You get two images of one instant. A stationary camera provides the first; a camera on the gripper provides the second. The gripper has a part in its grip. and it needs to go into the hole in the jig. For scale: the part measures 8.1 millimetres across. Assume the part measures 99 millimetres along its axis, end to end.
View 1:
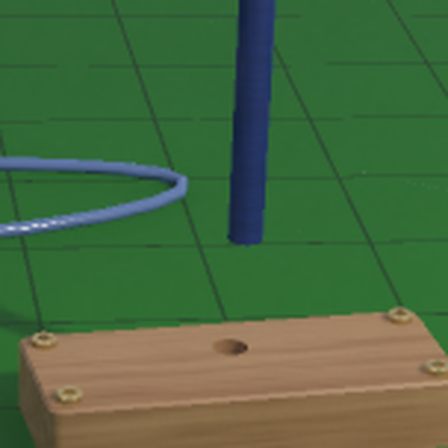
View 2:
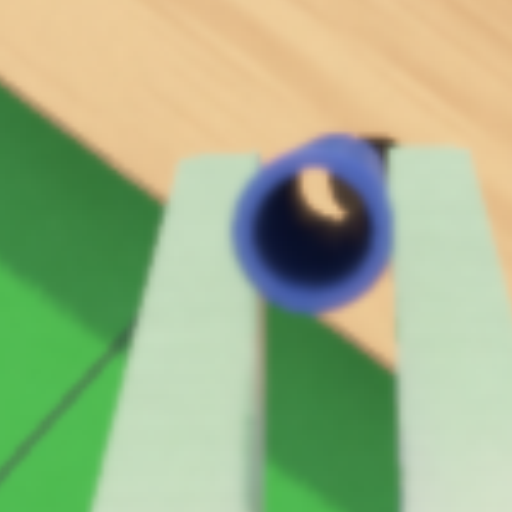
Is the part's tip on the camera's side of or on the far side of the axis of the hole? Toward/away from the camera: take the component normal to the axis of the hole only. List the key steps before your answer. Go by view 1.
Tip at (245,238), hole at (229,347)
Gap along the axis ≈ 26.0 mm
Pushed straight in, it lands at (240,342)
Its miss has a component of 5.2 px away from the camera
Scale that way ≈ 1.83 px/mm
Offset = 5.2 / 1.83 = 2.8 mm
=> far side

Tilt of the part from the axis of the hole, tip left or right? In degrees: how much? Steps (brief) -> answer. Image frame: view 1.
Tip at (245,238)
50 mm back along its center line: (256,22)
If it were straight, that would be at (255,24)
The difference has a component of 0.8 px right
At about 4.57 px/mm, that's 0.8 / 4.57 = 0.2 mm
Its tail end leans asin(0.2 / 50) = 0° that way
=> 0 deg

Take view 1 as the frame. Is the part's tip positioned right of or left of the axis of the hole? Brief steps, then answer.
Tip at (245,238), hole at (229,347)
Gap along the axis ≈ 26.0 mm
Pushed straight in, it lands at (240,342)
Its miss has a component of 10.2 px right
Scale that way ≈ 4.27 px/mm
Offset = 10.2 / 4.27 = 2.4 mm
=> right

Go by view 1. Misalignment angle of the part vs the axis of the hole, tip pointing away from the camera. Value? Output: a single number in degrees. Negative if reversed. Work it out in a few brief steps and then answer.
Tip at (245,238)
50 mm back along its center line: (256,22)
If it were straight, that would be at (255,24)
The difference has a component of 2.2 px away from the camera
At about 1.49 px/mm, that's 2.2 / 1.49 = 1.5 mm
Its tail end leans asin(1.5 / 50) = 2° that way, so its tip points towards the camera
=> -2
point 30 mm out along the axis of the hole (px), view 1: (235,226)
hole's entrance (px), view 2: (373,179)
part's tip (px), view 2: (337,180)
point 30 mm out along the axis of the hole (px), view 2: (382,182)
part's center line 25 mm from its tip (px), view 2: (333,188)
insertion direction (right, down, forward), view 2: [-0.06, 0.00, 1.00]
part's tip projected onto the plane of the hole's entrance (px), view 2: (333,177)
